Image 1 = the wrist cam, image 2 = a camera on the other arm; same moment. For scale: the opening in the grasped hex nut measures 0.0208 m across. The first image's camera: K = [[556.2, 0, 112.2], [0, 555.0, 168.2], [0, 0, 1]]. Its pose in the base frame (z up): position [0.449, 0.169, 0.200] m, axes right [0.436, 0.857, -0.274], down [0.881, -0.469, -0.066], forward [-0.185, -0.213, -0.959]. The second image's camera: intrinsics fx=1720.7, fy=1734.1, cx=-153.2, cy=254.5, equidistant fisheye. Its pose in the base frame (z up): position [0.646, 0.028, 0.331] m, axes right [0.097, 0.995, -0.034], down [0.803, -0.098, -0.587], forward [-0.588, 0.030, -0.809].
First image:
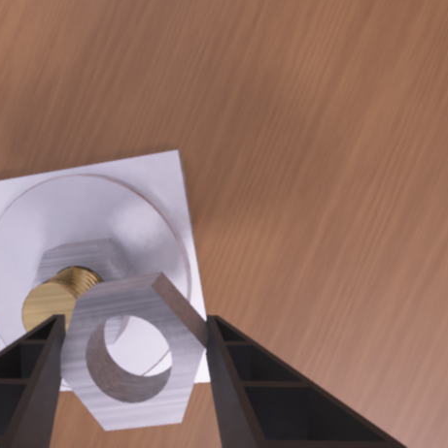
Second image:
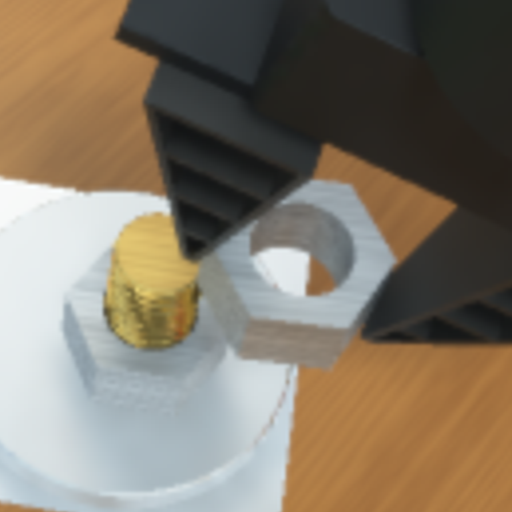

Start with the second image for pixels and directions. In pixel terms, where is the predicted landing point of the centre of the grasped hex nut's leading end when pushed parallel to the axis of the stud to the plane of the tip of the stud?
(284, 301)
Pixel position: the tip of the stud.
(161, 251)
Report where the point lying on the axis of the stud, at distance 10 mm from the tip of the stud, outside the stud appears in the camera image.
(166, 225)
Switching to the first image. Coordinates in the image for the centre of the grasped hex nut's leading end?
(142, 336)
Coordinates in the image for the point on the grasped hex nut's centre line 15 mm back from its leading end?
(129, 356)
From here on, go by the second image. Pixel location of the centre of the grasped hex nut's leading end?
(286, 293)
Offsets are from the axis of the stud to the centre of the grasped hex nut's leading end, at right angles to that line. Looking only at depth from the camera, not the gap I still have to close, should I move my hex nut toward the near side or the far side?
Toward the far side.
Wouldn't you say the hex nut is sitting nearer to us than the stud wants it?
Yes
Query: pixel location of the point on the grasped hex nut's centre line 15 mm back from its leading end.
(300, 254)
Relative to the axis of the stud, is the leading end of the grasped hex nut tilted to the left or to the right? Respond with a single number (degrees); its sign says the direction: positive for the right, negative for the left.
-1
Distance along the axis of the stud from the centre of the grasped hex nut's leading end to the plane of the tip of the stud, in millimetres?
3.3 mm
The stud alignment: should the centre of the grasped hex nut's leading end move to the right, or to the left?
Left
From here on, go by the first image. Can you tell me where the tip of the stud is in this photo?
(52, 317)
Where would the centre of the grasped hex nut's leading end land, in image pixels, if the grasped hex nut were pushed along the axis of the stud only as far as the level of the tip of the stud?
(144, 332)
